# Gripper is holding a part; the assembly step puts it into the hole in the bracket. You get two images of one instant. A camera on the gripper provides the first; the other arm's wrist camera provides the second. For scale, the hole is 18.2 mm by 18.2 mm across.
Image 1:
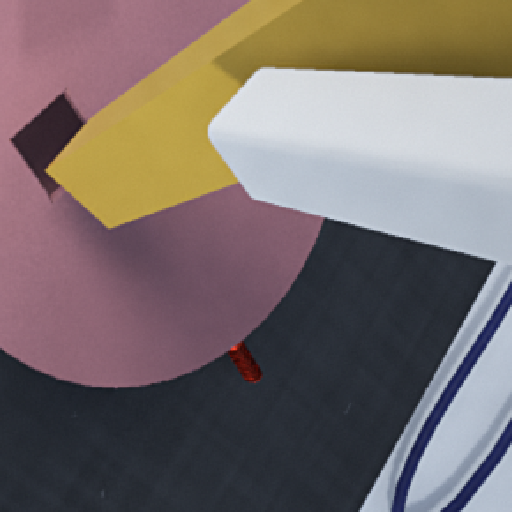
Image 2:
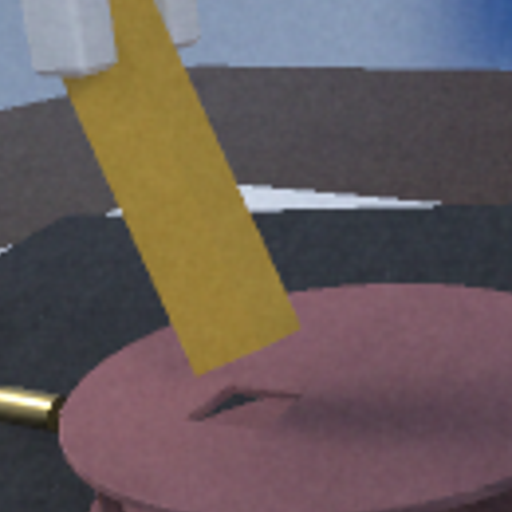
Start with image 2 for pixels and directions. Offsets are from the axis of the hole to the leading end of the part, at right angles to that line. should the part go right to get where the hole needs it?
no

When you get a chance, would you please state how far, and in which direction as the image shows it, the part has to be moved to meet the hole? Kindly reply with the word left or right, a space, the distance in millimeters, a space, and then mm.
left 2.2 mm

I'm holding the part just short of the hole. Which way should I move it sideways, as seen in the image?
Left.

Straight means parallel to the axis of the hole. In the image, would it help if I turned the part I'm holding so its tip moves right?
No

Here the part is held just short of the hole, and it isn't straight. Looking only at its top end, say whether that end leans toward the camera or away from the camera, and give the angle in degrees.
Away from the camera, 20°

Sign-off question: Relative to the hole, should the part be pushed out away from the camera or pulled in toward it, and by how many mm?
Out away from the camera, 3.4 mm

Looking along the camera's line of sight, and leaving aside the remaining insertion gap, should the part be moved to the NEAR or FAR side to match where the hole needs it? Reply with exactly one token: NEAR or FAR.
FAR
